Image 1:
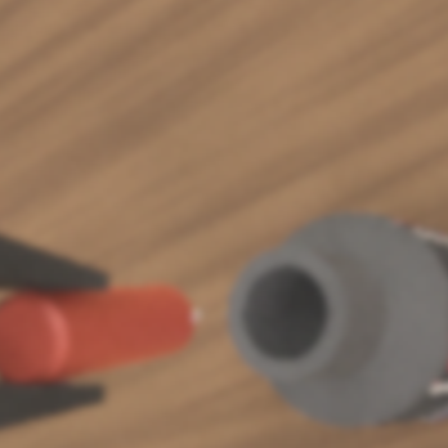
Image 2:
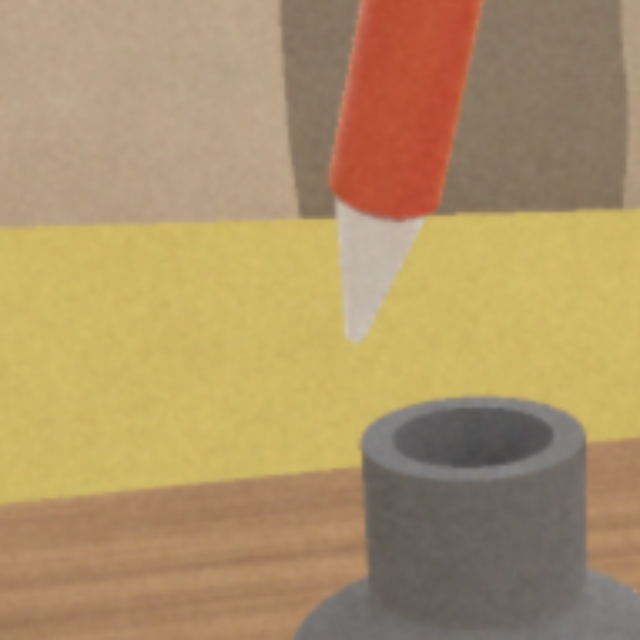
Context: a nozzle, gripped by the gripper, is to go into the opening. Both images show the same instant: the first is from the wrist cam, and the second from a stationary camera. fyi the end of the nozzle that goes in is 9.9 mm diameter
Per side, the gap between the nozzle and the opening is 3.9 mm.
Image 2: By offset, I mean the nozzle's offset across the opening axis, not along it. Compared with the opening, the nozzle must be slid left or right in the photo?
Right
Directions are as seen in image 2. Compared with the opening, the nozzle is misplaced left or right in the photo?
Left
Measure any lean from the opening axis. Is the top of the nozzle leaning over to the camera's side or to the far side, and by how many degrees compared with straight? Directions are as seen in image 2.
To the camera's side, 8 degrees.
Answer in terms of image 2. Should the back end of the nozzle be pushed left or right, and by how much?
Left, 13°
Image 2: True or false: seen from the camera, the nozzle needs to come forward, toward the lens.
True
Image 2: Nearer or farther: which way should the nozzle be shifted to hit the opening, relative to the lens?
Nearer
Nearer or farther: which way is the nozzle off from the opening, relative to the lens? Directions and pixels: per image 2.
Farther
